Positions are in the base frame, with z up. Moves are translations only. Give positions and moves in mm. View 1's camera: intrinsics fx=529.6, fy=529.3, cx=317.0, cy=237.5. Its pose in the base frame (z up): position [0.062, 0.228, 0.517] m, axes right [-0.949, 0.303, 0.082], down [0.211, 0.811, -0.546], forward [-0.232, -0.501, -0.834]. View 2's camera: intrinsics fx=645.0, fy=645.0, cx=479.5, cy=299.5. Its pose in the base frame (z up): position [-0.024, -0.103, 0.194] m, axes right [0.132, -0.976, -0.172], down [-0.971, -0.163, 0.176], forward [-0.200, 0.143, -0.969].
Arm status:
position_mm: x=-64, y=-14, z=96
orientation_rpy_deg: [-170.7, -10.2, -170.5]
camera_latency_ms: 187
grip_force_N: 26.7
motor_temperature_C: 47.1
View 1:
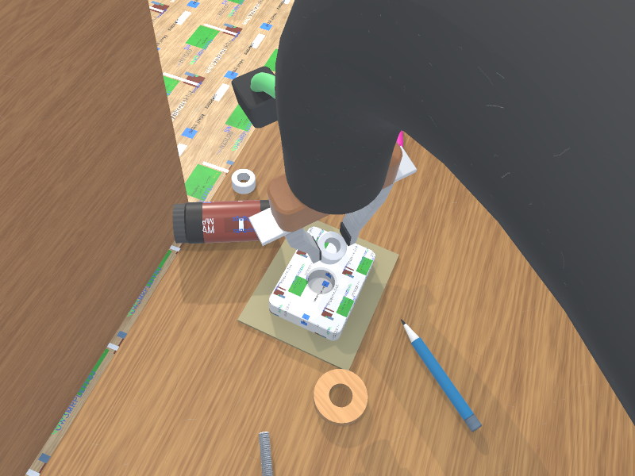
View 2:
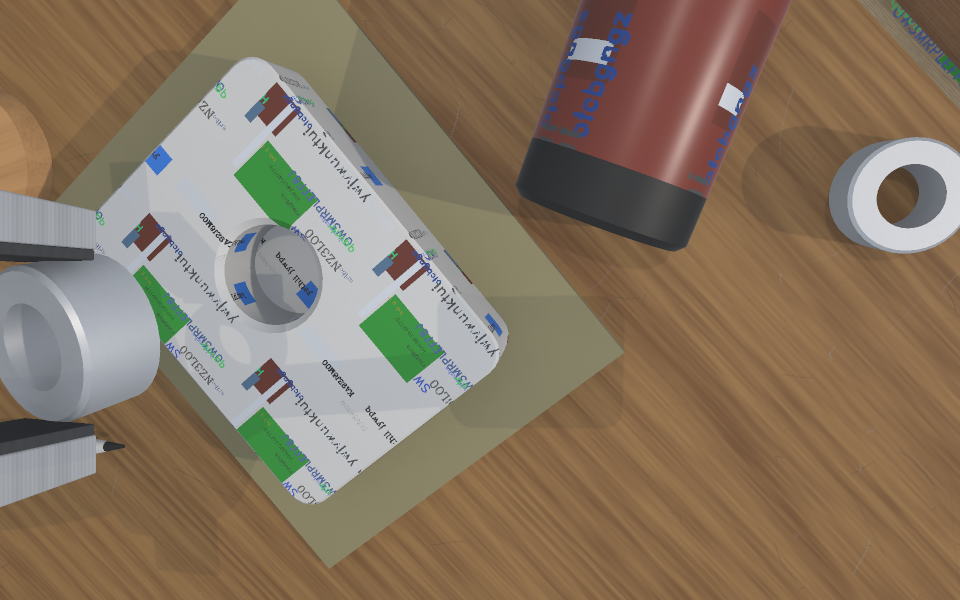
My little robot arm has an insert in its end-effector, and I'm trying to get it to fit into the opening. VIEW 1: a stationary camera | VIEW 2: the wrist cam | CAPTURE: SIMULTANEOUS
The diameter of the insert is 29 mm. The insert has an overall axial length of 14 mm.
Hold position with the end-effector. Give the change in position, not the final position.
x=0, y=0, z=0
